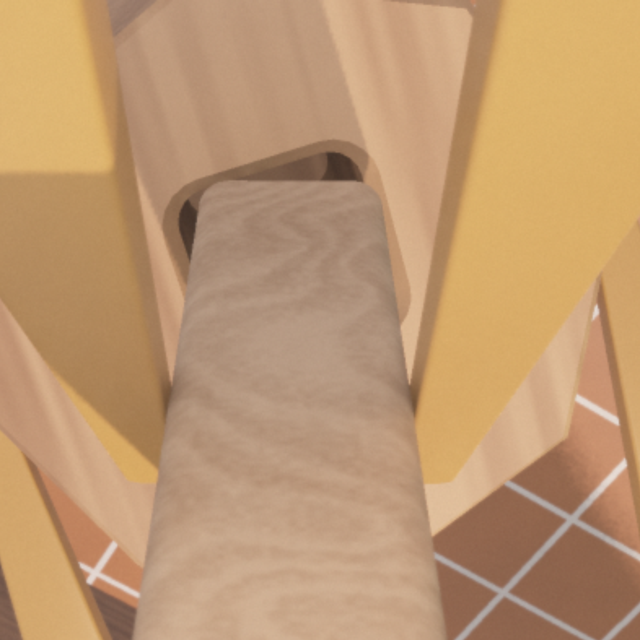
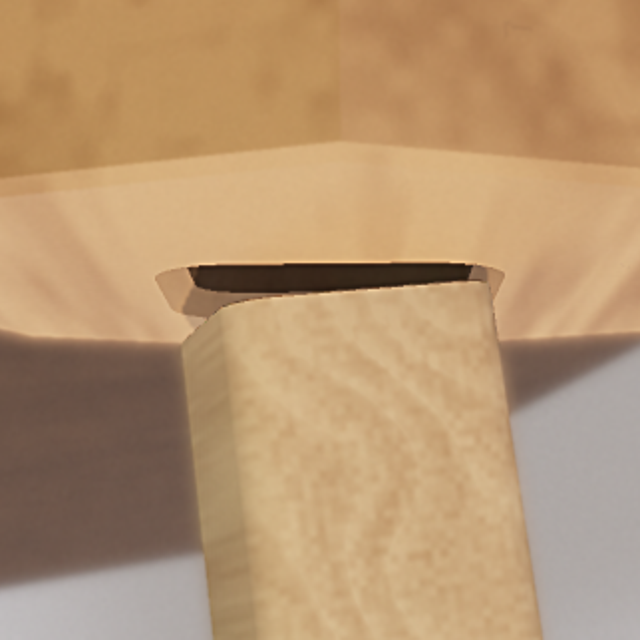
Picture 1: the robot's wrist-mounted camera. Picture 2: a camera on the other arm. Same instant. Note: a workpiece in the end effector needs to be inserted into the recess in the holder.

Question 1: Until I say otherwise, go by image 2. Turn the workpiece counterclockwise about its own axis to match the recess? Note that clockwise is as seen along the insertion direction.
yes
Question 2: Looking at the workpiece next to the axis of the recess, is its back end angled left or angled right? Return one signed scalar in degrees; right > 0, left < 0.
7
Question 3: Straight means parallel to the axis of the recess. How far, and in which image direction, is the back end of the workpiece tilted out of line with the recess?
7° to the right
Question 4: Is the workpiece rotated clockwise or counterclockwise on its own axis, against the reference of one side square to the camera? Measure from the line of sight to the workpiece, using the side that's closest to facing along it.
clockwise
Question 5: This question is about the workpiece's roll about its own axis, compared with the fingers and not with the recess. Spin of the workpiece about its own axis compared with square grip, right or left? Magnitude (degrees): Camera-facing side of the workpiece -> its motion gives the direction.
0°
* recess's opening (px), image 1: (289, 263)
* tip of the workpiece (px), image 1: (290, 267)
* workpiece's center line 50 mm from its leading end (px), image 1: (290, 515)
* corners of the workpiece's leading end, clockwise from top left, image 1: (198, 180), (383, 180), (378, 349), (202, 349)
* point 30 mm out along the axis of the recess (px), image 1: (329, 379)
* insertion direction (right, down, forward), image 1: [-0.12, -0.44, 0.89]
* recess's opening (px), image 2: (330, 293)
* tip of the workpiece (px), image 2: (330, 314)
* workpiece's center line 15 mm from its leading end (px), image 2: (359, 541)
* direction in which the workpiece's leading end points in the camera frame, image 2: [-0.13, -0.95, 0.28]
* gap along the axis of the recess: 1.4 mm
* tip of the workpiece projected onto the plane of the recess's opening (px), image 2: (330, 293)
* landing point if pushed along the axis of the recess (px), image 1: (289, 262)
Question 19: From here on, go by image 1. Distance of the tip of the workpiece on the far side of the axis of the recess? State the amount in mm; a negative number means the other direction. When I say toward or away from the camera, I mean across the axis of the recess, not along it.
-0.1
